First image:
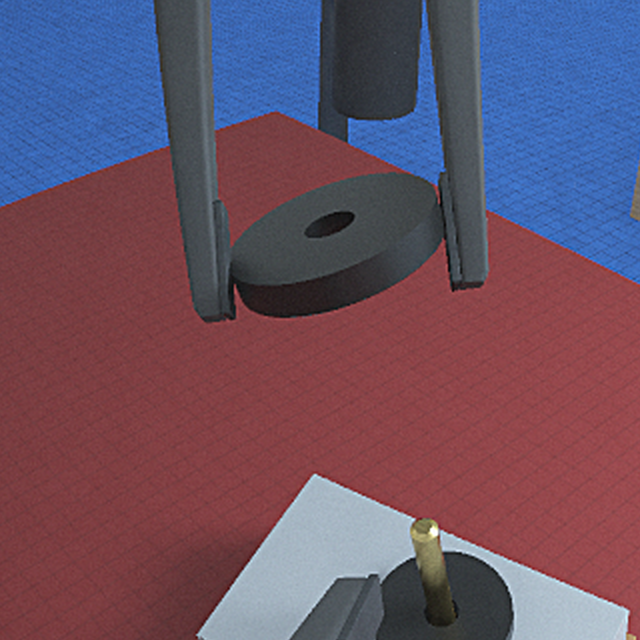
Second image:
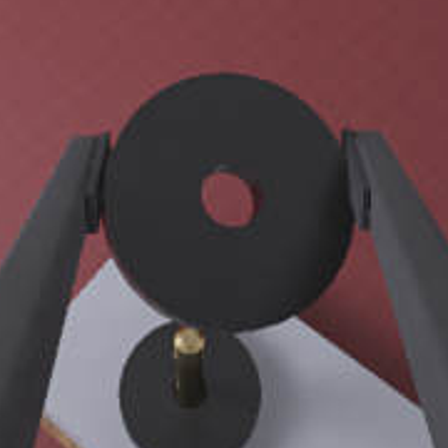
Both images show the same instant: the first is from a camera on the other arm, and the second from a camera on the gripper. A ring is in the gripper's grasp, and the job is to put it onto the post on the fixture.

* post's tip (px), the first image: (423, 526)
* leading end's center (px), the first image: (341, 256)
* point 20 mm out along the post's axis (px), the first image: (414, 482)
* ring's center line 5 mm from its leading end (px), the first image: (333, 234)
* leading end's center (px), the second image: (223, 202)
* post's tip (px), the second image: (189, 337)
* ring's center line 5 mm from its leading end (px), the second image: (229, 197)
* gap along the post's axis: 90.0 mm
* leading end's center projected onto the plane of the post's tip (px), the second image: (213, 362)
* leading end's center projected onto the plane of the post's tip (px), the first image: (397, 510)
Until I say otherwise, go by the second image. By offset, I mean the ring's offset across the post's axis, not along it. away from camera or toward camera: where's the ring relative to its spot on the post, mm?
toward camera, 6.2 mm
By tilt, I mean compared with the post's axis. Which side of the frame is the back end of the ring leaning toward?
Right
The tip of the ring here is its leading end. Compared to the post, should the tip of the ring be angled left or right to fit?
Right.
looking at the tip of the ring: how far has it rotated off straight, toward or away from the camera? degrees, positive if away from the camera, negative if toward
+16°
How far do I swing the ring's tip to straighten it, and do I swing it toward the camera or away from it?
16°, toward the camera
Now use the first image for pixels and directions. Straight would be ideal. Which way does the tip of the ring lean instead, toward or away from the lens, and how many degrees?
Toward the lens, 17°
